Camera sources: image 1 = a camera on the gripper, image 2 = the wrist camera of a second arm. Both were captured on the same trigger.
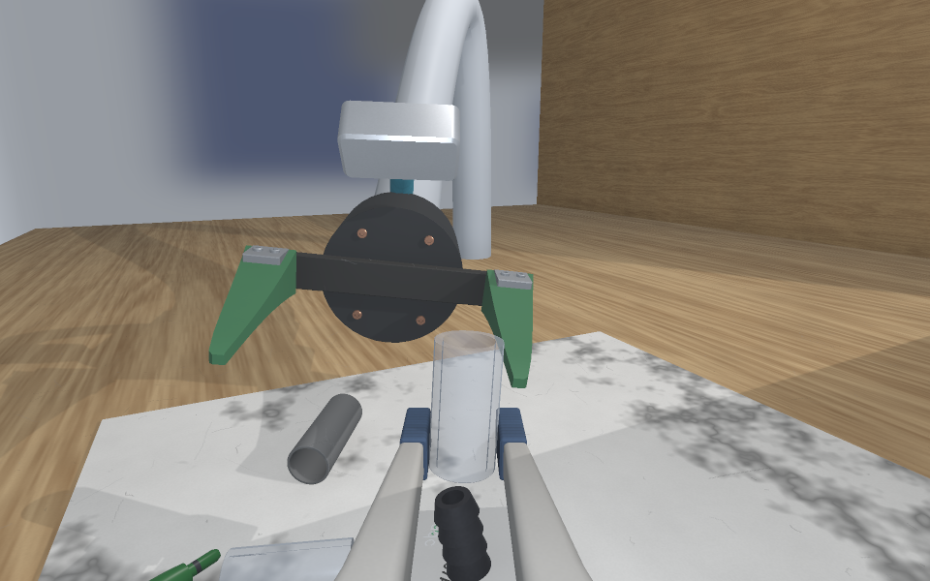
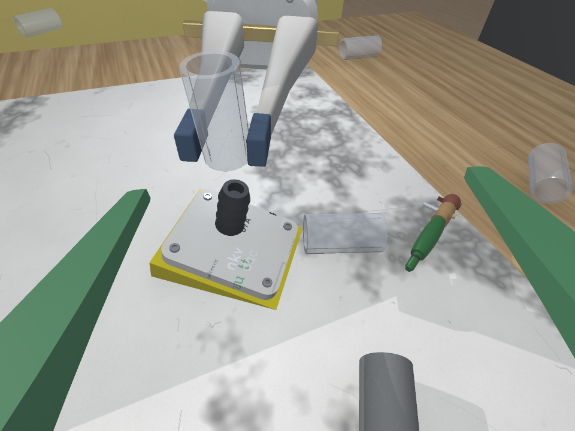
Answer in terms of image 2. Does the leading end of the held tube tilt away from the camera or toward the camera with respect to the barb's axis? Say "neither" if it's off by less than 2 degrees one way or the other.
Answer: neither
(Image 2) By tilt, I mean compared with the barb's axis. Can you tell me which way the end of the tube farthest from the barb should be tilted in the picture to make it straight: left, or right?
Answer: Right
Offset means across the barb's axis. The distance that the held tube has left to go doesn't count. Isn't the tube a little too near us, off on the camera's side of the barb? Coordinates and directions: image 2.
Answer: No
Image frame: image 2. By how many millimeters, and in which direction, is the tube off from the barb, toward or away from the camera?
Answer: 5.2 mm away from the camera
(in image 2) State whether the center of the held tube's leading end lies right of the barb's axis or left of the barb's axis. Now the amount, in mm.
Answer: 5.0 mm left
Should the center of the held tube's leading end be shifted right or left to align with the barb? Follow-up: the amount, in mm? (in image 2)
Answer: 5.0 mm right
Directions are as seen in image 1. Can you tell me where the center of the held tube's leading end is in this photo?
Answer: [461, 465]
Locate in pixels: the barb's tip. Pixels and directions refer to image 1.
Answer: [452, 497]
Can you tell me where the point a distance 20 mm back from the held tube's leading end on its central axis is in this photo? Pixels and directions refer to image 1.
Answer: [465, 399]
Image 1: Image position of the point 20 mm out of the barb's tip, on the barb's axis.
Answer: [438, 437]
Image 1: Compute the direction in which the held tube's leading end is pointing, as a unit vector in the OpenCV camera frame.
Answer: [-0.06, 0.98, 0.20]
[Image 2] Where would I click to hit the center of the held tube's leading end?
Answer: [228, 155]
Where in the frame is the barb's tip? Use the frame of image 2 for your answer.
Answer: [235, 188]
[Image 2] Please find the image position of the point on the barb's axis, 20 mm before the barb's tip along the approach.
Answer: [241, 152]
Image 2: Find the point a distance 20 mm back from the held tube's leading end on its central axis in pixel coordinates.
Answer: [219, 111]
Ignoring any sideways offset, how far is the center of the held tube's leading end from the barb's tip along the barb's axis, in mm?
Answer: 12.6 mm
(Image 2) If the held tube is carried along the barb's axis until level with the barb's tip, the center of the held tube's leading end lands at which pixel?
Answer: [225, 178]
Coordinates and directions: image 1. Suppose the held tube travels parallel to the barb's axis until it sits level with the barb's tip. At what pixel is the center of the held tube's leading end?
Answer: [470, 503]
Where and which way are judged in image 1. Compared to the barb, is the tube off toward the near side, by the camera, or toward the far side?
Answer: Toward the near side, 5.5 mm.
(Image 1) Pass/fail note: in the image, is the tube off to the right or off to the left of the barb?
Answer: Off to the right
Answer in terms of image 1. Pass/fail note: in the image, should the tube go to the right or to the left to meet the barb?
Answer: To the left
